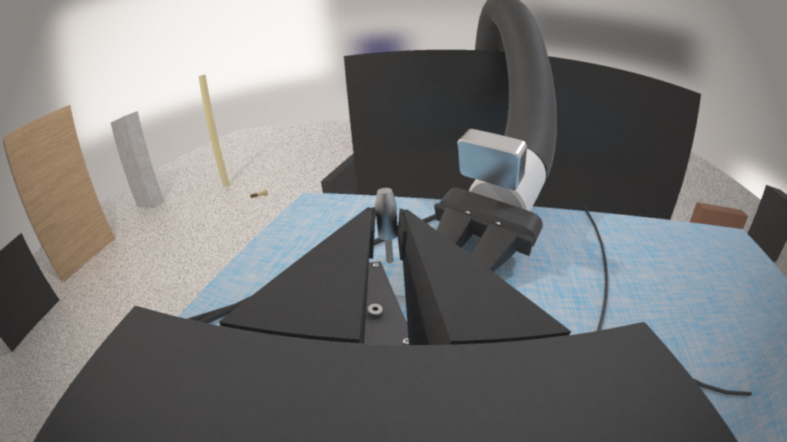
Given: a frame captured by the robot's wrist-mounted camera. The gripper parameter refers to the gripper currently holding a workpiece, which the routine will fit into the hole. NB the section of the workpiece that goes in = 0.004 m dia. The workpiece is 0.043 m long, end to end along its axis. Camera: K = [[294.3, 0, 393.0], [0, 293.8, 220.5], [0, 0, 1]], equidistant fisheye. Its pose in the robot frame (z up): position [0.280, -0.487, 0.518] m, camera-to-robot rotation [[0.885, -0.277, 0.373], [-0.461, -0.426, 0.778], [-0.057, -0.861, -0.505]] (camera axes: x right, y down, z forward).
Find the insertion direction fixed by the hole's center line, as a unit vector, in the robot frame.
[-0.14, 0.03, -0.99]
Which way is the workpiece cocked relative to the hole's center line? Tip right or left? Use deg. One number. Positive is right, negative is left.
8
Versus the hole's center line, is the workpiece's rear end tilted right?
no
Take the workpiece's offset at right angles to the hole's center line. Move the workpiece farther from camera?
Yes
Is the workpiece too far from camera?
No
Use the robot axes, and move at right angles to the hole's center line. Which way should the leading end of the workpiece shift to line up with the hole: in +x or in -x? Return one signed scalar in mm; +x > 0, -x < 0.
-3.4
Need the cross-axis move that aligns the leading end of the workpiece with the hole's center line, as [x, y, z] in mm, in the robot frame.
[-3.4, 7.4, 0.7]
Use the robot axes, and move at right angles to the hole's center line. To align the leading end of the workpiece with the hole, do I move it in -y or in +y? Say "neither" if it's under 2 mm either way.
+y
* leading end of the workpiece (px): (390, 261)
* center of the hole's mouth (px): (375, 308)
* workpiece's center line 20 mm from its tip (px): (387, 231)
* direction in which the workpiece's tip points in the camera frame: [0.05, 0.88, 0.47]
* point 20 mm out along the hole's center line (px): (376, 286)
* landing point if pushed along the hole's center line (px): (384, 314)
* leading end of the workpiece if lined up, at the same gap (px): (378, 256)
